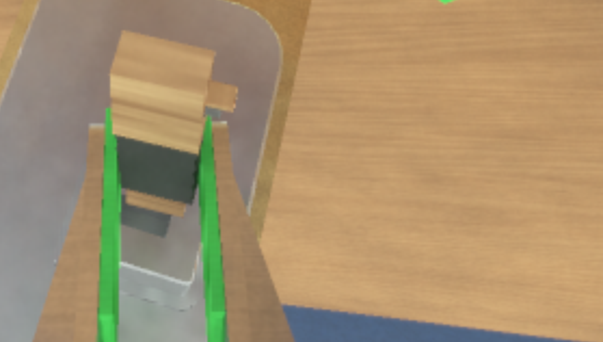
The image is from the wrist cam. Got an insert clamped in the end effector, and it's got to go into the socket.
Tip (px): (157, 197)
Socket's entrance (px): (142, 215)
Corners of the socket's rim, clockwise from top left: (119, 193), (173, 209), (165, 238), (111, 221)
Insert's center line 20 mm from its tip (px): (159, 143)
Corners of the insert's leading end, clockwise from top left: (134, 178), (187, 191), (181, 217), (127, 203)
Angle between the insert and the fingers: 71 degrees
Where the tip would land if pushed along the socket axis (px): (149, 227)
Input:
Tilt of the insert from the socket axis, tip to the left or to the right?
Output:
Right
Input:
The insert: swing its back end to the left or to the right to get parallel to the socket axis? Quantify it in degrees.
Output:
Right, 5 degrees
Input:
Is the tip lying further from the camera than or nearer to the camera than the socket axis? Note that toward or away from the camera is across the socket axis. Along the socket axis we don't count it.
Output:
Nearer
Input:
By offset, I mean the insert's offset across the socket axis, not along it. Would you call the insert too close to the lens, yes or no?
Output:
Yes
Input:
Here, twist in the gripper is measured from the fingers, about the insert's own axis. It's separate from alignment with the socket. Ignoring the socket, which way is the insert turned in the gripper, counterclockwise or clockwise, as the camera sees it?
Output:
It's turned clockwise in the gripper.
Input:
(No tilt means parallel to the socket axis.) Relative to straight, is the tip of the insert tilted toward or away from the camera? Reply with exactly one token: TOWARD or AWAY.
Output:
TOWARD
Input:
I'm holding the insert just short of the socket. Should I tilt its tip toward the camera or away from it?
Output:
Away from the camera.
